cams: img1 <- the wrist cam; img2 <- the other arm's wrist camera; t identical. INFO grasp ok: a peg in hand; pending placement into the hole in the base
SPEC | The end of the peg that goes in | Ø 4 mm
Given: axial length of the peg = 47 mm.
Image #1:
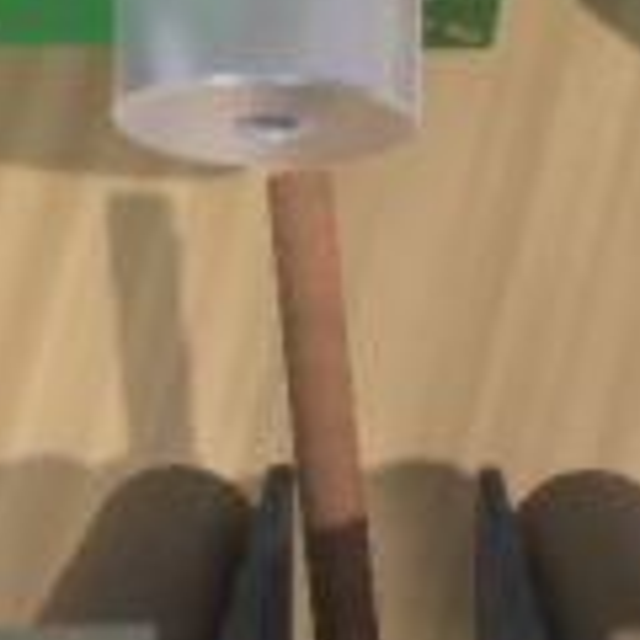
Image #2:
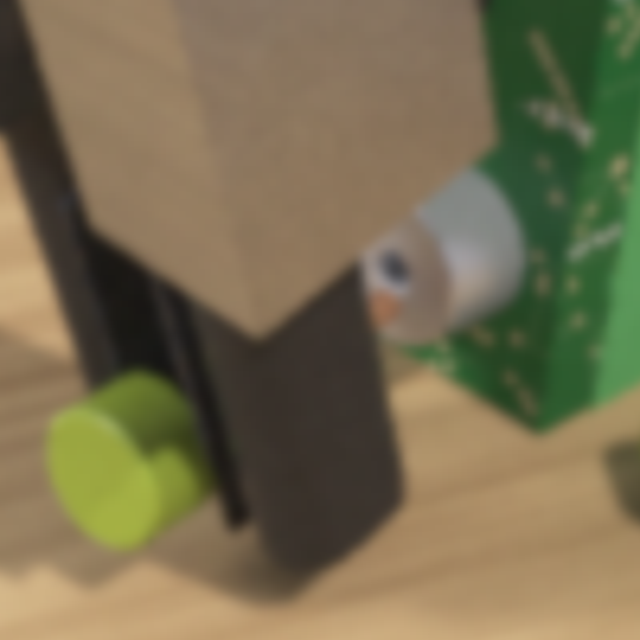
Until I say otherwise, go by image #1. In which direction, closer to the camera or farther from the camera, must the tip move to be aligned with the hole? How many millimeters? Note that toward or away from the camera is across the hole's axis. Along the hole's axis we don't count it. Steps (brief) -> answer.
Image #1: tip at (297, 177), hole at (267, 128)
Image #2: tip at (386, 304), hole at (391, 270)
Let g be the gap along the axis, d the offset away from image #1's camera, and s the offset to the right in image #1
s ≈ 1.9 mm
In image #1 it looks 3.0 mm out along the axis: 0.96 g + 0.28 d = 3.0
In image #2 it looks 3.3 mm across the axis (down is positive): 0.68 d + 0.73 s = 3.3
Solving: g = 2.3 mm, d = 2.8 mm
Answer: closer, 2.8 mm
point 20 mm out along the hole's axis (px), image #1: (264, 449)
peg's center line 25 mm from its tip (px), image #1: (339, 571)
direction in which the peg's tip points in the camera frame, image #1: [-0.11, -0.99, 0.12]
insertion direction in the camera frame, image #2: [0.75, -0.29, 0.59]
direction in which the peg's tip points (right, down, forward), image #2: [0.67, -0.33, 0.66]
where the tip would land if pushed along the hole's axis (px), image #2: (400, 298)
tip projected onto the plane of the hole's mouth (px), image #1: (298, 141)
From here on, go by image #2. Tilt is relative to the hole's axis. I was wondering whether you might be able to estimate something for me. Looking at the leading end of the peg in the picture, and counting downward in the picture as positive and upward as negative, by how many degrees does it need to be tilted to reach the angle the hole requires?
+4°
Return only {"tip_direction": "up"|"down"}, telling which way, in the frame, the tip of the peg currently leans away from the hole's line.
{"tip_direction": "up"}
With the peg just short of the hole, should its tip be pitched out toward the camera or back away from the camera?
Out toward the camera
